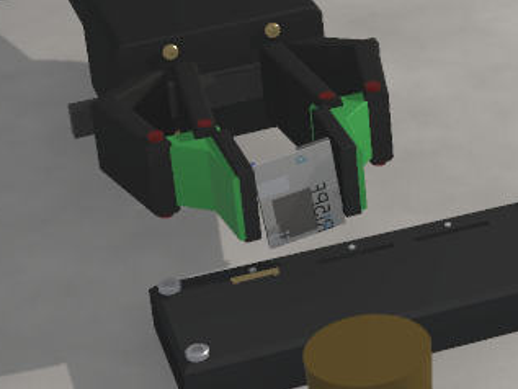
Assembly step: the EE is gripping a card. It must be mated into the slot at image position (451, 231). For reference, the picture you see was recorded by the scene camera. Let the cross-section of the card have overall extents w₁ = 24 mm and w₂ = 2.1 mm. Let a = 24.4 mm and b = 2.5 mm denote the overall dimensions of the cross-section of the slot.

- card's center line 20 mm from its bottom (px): (296, 183)
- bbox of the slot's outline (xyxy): [413, 220, 490, 241]
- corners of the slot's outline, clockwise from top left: (413, 238), (487, 220), (490, 224), (415, 241)
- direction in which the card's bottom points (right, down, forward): [0.07, 0.82, 0.57]
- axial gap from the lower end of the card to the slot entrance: 0.96 cm
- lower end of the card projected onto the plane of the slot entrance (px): (310, 261)
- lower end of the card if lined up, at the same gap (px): (449, 204)
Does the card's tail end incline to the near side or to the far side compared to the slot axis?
near side
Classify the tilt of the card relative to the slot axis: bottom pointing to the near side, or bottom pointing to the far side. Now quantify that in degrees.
9° to the far side
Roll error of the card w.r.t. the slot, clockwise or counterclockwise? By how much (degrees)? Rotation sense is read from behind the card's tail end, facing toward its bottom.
3° counterclockwise
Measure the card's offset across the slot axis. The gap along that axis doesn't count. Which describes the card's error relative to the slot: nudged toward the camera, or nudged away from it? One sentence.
It's nudged toward the camera.
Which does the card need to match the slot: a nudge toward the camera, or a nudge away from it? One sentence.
It needs a nudge away from the camera.
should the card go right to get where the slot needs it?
yes
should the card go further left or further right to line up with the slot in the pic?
further right
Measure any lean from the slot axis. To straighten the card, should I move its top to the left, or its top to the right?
Top to the right
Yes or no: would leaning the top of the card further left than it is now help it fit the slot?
no
